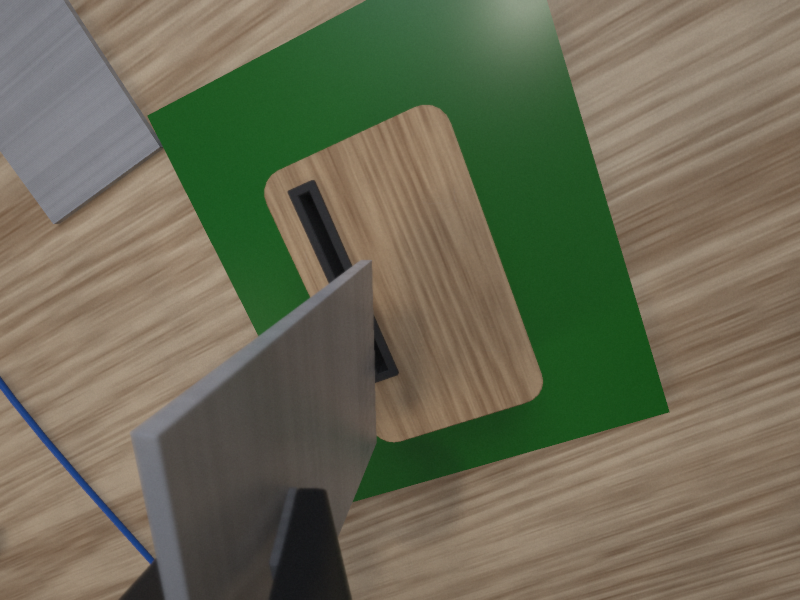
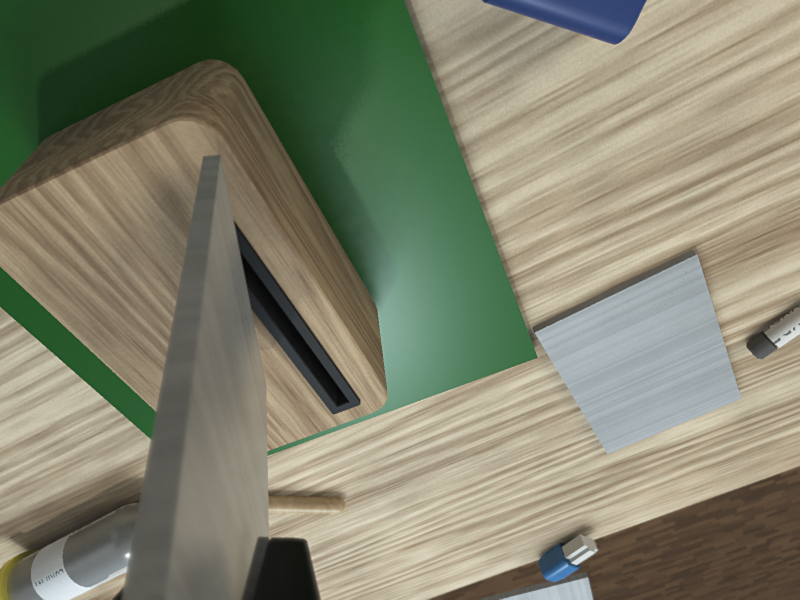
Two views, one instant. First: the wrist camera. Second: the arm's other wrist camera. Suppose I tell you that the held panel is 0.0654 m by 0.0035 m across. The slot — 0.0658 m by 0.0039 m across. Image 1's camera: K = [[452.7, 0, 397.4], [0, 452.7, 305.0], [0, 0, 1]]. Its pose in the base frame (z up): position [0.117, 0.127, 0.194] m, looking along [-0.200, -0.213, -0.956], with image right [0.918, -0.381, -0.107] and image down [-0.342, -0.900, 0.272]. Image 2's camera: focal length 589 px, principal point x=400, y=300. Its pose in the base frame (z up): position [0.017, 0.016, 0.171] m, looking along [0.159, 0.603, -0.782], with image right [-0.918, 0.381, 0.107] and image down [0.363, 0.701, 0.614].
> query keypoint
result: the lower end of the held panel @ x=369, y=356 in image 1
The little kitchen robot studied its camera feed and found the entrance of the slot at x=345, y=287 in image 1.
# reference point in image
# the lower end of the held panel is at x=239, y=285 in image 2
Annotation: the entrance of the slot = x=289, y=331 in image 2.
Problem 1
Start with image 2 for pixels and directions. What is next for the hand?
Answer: Tilt the held panel's back end 4 degrees left and 3 degrees away from the camera, pivoting on its leading end. Roll it 22 degrees counterclockwise, as seen from its back end. Move the held panel 13.7 mm right and 19.3 mm away from the camera. Then guide it straight in.
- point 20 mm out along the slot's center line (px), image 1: x=330, y=302
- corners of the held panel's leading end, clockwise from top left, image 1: x=361, y=259, x=372, y=260, x=376, y=442, x=367, y=441
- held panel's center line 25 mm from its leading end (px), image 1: x=347, y=392
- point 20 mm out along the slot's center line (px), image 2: x=286, y=385
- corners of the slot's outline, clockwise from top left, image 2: x=214, y=242, x=228, y=236, x=348, y=402, x=337, y=406
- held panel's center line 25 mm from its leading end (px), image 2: x=236, y=355
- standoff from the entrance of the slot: 7.4 mm
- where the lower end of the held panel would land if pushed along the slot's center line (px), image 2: x=242, y=268
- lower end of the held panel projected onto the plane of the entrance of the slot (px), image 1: x=373, y=348
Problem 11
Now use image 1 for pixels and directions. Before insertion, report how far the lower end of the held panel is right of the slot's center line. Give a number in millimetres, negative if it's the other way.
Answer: 9.1
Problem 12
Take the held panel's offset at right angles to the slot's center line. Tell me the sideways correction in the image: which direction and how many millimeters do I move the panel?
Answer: Left, 9.1 mm
